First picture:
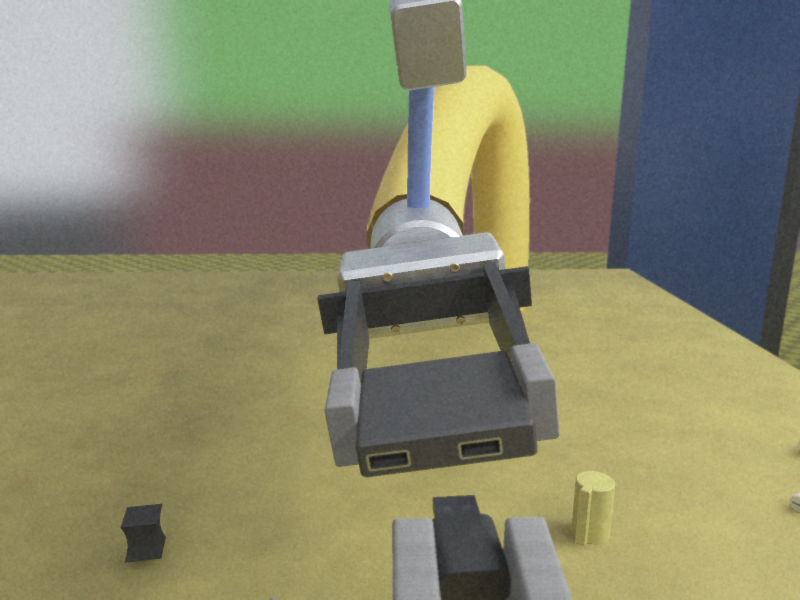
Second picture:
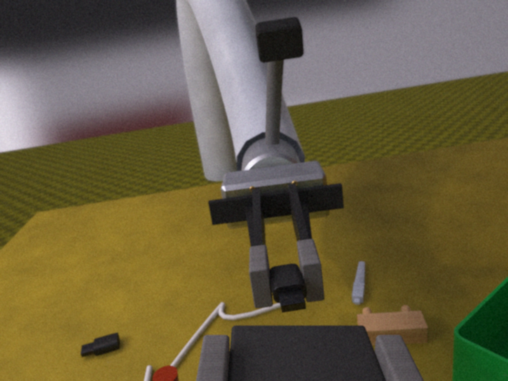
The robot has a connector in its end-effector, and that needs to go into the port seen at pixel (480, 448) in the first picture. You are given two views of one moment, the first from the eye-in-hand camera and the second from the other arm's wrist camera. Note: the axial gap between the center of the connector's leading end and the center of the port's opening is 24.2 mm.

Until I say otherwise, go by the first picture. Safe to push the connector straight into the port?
Not yet. Tilt the connector's rear end 4 degrees left, pivoting on its tip. Turn it 8 degrees counterclockwise, as seen from its rear end. Move the connector 11 mm right. Then push it straight in.
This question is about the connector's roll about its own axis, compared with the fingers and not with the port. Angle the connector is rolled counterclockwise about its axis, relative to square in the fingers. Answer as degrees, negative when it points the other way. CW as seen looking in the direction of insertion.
0
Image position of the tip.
x=453, y=502
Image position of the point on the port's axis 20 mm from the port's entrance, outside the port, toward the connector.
x=489, y=485
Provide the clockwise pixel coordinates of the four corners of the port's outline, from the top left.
x=460, y=444, x=499, y=439, x=500, y=452, x=462, y=457
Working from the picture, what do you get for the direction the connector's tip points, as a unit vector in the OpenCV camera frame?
[-0.08, -0.32, 0.94]
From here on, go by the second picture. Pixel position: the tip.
x=293, y=307
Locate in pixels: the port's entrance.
x=273, y=338
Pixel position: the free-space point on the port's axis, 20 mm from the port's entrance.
x=271, y=310
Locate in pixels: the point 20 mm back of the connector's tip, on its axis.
x=287, y=285
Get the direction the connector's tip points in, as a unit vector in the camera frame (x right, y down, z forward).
[0.07, 0.32, -0.94]
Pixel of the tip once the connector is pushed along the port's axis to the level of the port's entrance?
x=298, y=339
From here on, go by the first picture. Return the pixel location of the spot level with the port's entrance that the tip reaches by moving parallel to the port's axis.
x=446, y=455
